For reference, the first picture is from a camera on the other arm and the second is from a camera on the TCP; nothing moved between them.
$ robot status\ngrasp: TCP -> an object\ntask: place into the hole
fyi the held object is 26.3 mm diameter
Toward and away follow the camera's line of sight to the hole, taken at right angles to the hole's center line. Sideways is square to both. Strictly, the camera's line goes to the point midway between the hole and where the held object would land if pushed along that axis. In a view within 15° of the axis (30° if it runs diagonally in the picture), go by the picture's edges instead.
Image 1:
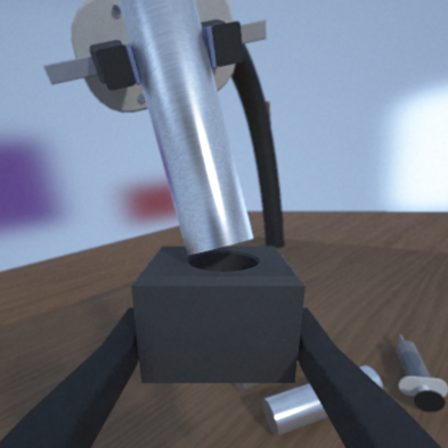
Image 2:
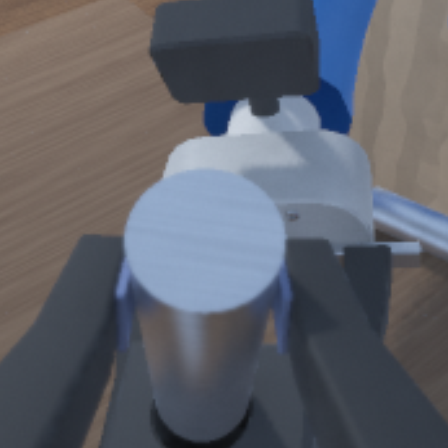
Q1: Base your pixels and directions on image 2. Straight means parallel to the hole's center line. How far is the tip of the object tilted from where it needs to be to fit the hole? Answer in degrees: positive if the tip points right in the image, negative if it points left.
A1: -6°
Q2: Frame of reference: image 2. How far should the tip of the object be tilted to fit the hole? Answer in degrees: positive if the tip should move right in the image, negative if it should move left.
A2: +6°
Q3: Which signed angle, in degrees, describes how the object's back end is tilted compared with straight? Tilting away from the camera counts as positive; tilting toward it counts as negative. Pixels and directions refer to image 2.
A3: -18°
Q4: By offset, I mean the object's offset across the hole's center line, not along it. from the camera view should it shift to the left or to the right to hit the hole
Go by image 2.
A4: to the left
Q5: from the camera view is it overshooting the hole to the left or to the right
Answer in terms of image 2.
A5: to the right
